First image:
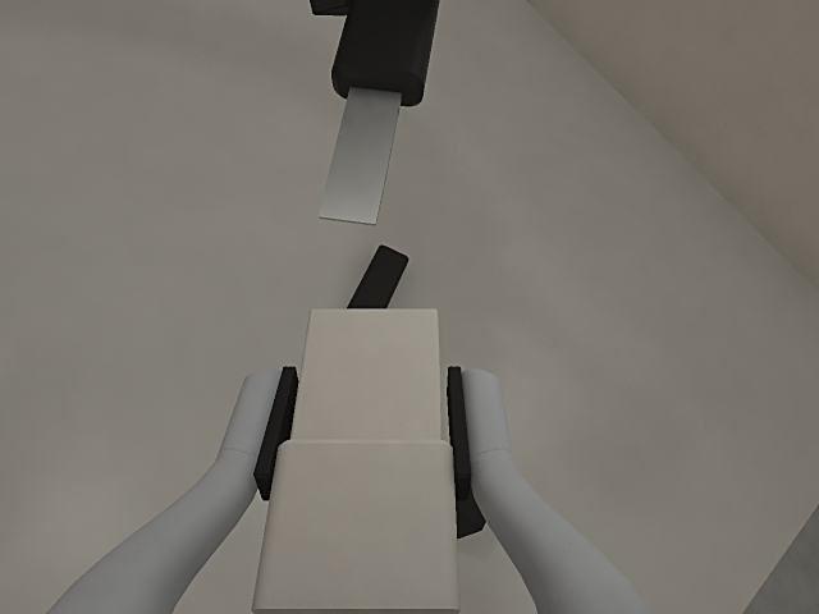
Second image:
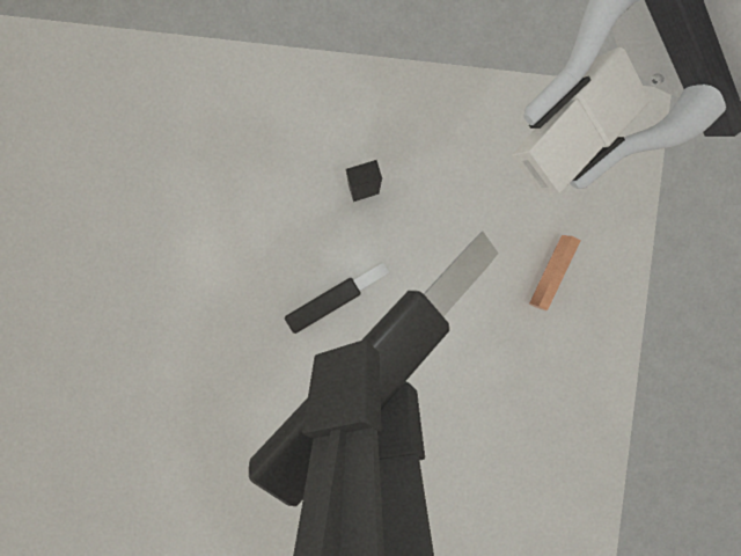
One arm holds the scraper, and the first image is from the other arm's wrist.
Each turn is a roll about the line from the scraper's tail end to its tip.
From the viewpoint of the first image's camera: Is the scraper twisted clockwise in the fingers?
Yes
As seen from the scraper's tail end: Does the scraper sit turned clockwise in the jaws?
No
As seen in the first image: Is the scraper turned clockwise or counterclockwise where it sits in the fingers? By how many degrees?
Clockwise, 22°
